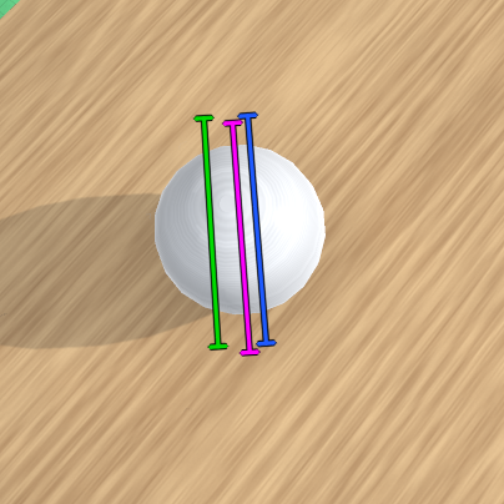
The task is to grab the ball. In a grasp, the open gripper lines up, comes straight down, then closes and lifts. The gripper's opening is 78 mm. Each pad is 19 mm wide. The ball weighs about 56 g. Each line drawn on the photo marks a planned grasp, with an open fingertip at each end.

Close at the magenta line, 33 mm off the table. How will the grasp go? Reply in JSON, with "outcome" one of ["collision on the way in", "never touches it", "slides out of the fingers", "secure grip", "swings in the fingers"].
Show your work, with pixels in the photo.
Open fingertips: (232, 122) and (249, 352)
Way in: clear.
The fingers overlap it by 23 mm from their tips.
Width at the pads: 54 mm
Once gripped, the pads press on it about 10° from head-on.
Weight: about 56 g
Center of mass: (241, 230), 1 mm horizontally from the middle of where it's gripped
The pads can hold that.
Answer: {"outcome": "secure grip"}
